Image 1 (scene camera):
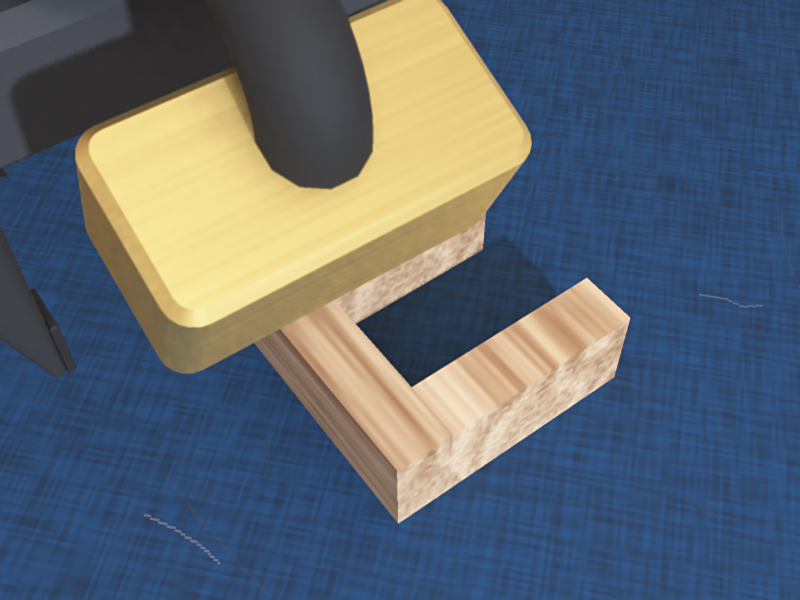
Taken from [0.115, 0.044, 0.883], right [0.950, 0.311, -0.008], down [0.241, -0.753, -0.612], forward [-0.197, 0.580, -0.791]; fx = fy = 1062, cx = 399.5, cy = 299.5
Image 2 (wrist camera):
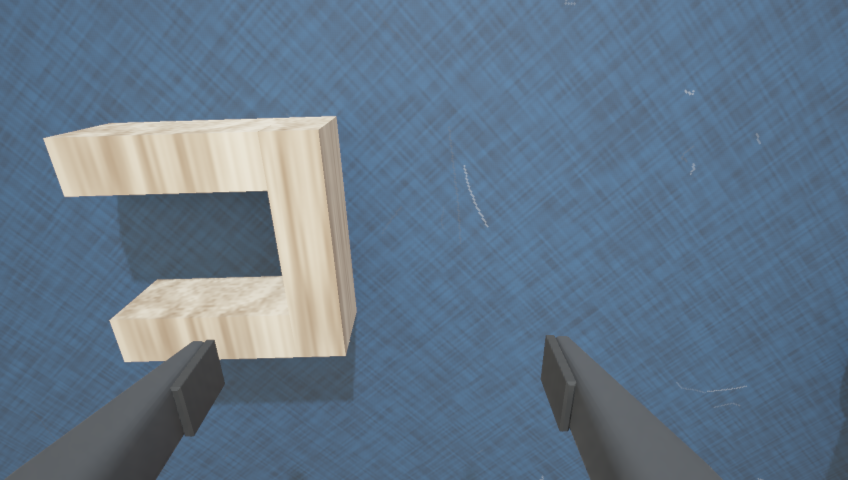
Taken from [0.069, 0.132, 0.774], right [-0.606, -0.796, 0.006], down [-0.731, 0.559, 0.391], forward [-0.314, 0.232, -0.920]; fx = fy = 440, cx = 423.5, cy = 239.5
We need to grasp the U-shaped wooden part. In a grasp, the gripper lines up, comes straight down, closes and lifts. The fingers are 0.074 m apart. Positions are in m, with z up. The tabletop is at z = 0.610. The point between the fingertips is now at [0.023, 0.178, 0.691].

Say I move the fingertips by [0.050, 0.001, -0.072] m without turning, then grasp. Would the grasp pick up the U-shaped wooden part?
No.

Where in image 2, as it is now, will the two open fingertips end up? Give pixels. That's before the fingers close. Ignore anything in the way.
[198, 135] and [412, 132]
